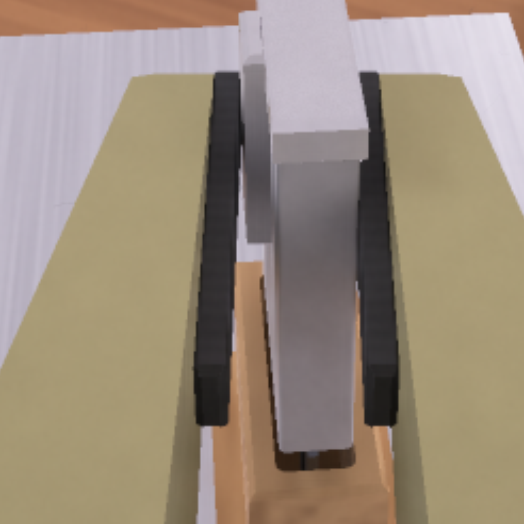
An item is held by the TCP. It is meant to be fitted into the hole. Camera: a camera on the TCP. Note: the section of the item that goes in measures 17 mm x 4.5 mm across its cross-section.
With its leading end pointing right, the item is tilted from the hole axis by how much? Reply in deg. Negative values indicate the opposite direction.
0
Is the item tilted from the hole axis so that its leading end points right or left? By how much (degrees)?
0°
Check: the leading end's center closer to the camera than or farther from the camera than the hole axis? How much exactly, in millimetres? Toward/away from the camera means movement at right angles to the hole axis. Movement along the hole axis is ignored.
Closer, 0.2 mm
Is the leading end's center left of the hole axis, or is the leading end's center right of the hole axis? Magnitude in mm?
0.0 mm
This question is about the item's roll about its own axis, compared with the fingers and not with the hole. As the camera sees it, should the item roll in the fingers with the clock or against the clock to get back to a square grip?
with the clock
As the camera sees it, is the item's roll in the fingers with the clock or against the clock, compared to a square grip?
against the clock
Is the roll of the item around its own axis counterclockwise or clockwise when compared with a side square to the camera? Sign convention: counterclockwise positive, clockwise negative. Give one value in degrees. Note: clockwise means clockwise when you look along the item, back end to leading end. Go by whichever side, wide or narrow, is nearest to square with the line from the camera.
5
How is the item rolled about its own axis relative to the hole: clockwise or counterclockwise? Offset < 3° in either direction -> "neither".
neither
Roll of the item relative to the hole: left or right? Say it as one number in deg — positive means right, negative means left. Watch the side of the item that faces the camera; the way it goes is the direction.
0
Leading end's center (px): (304, 350)
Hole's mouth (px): (304, 364)
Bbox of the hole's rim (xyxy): [259, 270, 357, 472]
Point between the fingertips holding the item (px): (296, 95)
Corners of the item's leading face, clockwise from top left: (262, 262), (327, 259), (353, 451), (279, 456)
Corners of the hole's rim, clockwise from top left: (259, 274), (329, 270), (357, 467), (276, 472)
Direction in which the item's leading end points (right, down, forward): [0.00, 0.85, 0.53]
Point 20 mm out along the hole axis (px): (304, 119)
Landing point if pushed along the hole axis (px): (305, 366)
